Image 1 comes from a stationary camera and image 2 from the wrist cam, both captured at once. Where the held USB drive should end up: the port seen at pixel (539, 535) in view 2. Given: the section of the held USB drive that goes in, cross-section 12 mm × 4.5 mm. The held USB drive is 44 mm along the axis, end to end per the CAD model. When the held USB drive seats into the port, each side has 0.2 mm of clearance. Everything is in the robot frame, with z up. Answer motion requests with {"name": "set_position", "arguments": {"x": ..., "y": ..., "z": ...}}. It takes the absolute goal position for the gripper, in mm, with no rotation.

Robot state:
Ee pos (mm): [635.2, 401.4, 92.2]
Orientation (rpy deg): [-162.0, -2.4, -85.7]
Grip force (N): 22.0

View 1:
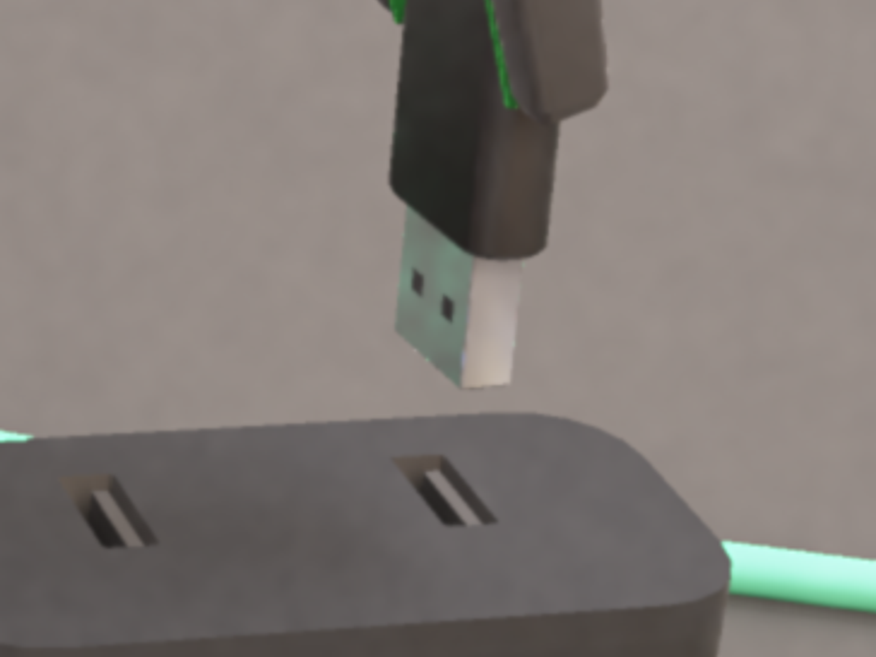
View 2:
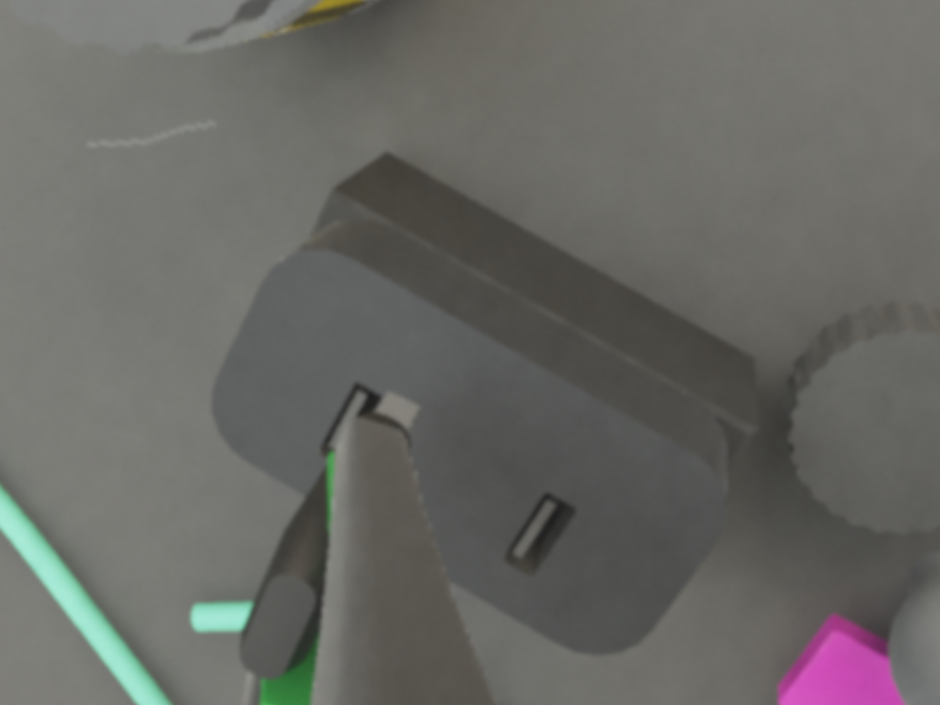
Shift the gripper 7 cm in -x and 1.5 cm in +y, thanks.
{"name": "set_position", "arguments": {"x": 565.2, "y": 416.4, "z": 92.2}}
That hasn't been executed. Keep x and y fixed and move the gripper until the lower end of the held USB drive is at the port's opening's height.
{"name": "set_position", "arguments": {"x": 635.2, "y": 401.4, "z": 75.4}}
